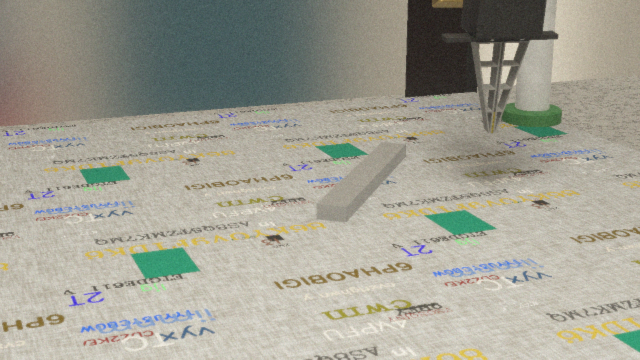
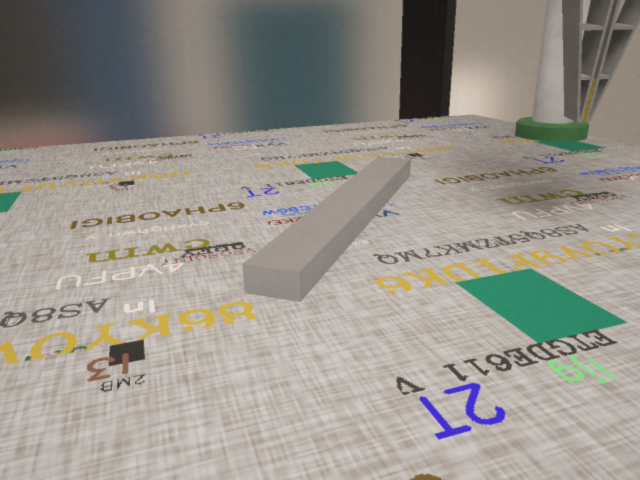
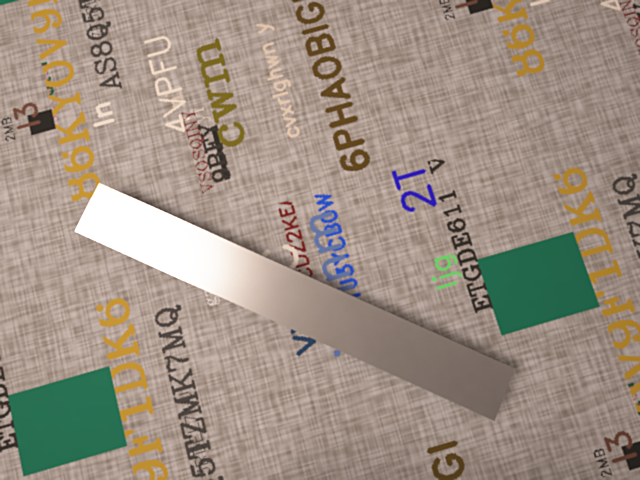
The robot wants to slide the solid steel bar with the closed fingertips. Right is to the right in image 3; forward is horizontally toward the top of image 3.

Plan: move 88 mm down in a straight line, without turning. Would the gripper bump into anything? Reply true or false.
true
